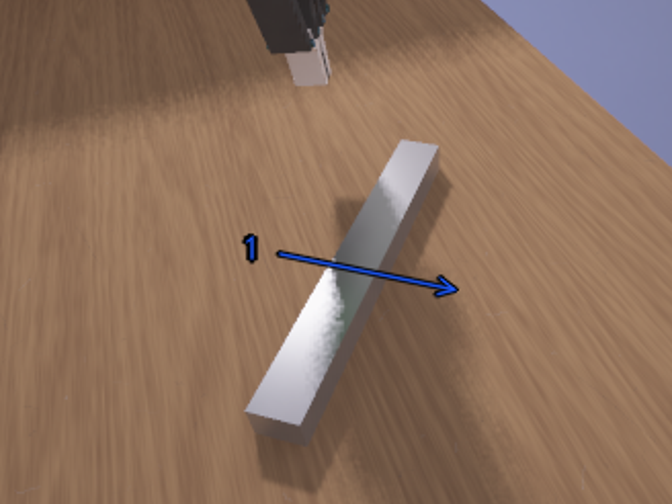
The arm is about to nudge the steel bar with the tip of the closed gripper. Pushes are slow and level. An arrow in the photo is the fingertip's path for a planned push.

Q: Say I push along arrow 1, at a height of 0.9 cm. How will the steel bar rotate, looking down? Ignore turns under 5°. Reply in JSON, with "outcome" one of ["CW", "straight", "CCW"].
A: {"outcome": "CCW"}
